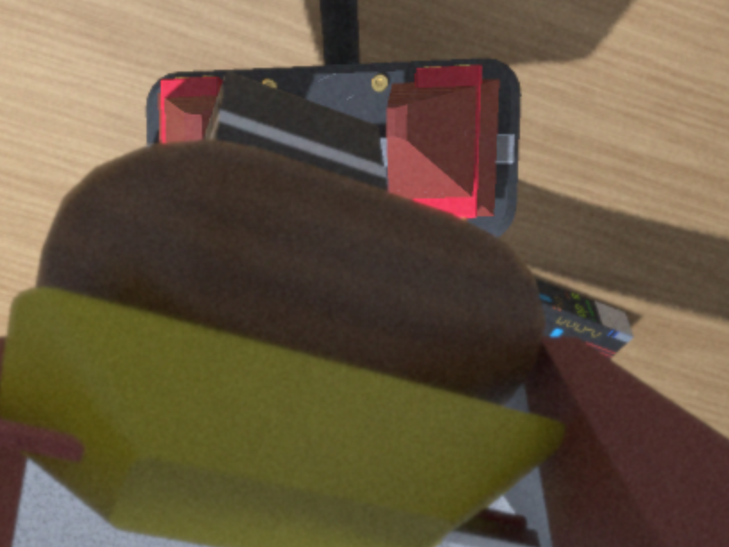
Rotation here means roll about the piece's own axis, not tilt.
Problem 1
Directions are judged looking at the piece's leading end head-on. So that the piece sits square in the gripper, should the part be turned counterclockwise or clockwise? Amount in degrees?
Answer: Clockwise, 21°

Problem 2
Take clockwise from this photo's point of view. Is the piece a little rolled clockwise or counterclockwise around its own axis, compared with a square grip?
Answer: Clockwise

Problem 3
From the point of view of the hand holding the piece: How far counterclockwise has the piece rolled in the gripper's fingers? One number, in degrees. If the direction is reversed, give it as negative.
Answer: -21
